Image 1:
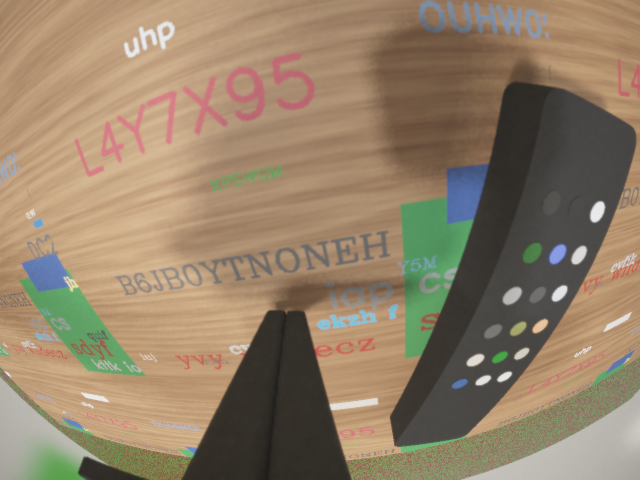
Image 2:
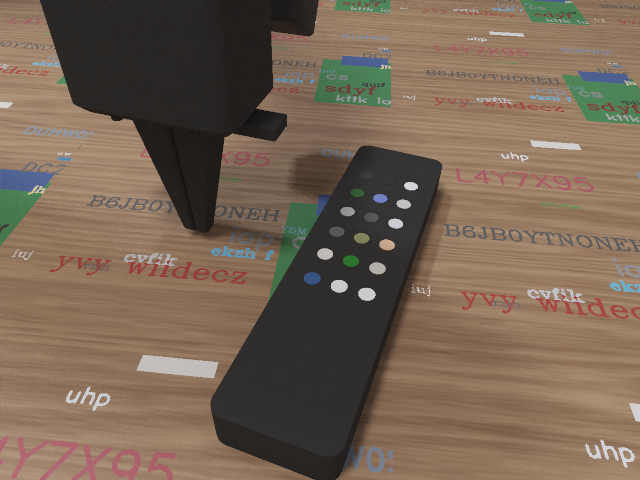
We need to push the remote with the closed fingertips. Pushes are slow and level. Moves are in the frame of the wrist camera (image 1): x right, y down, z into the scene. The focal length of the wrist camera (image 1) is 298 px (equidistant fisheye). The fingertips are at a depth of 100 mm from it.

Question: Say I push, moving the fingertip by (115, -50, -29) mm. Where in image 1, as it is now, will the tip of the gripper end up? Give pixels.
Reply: (603, 174)

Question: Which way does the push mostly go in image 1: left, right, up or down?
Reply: right

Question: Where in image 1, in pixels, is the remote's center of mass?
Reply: (494, 332)

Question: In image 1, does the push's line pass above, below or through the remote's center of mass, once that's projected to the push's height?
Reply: Above it

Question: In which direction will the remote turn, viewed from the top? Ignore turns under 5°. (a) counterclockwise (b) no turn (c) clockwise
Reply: c

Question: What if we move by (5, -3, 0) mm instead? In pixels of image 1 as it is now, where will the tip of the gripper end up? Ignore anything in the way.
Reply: (300, 310)
